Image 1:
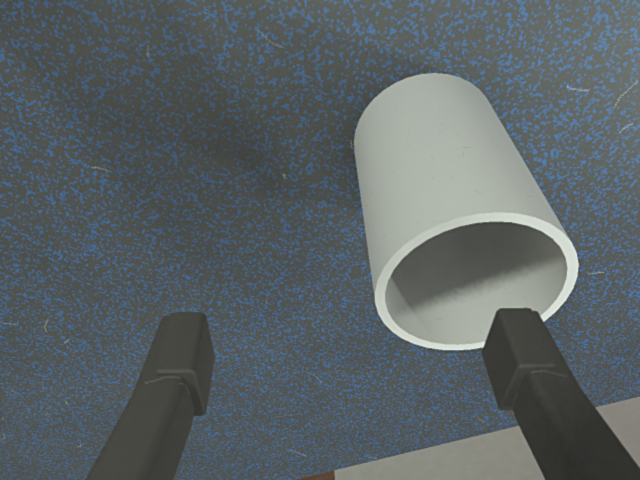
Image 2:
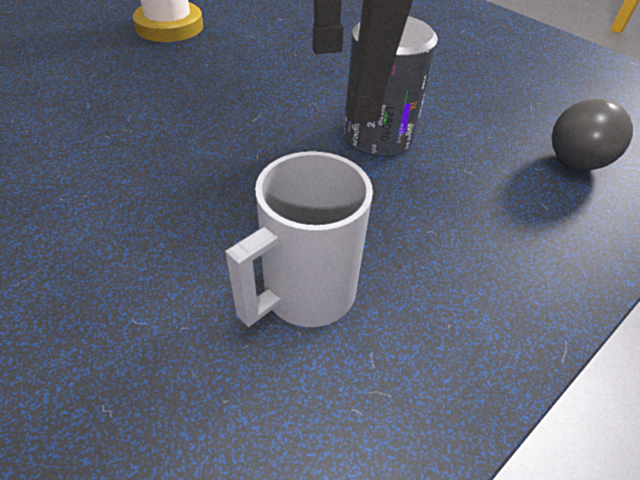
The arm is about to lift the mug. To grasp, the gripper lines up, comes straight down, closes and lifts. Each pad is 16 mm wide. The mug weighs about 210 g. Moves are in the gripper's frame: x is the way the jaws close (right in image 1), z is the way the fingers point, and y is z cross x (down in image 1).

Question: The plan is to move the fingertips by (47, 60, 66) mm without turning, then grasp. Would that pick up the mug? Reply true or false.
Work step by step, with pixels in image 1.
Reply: Open fingertips: (362, 296) and (523, 294)
Their height above the table: 74 mm
Way in: clear.
The fingers overlap it by 26 mm from their tips.
Width at the pads: 52 mm
Once gripped, the pads press on it head-on.
Weight: about 210 g
Center of mass: (447, 204), 25 mm horizontally from the middle of where it's gripped
The pads can hold that.
Answer: true

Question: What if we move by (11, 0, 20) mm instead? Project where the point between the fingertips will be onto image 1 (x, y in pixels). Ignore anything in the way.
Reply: (385, 276)

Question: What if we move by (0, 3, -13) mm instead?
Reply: (353, 384)
